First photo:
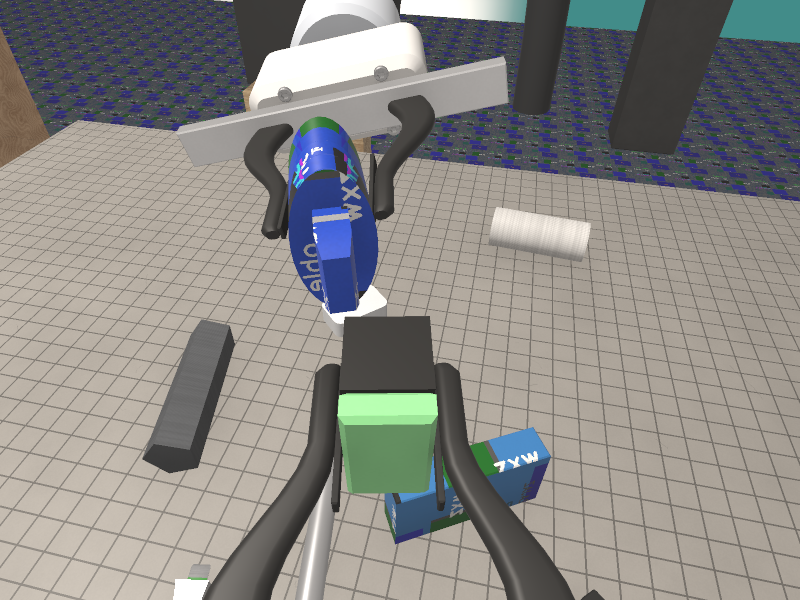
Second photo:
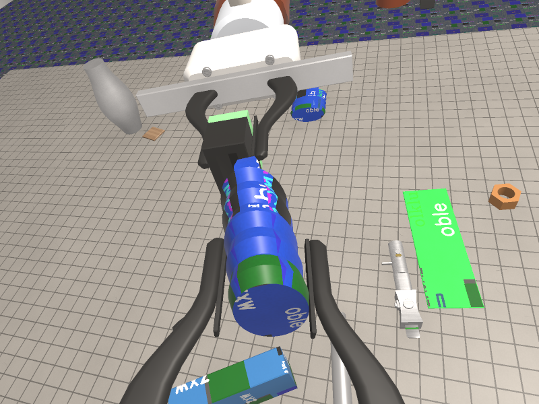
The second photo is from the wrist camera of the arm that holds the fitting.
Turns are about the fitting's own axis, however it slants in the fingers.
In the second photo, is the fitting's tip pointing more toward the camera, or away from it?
Away

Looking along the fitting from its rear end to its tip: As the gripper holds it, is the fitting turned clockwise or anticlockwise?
Anticlockwise
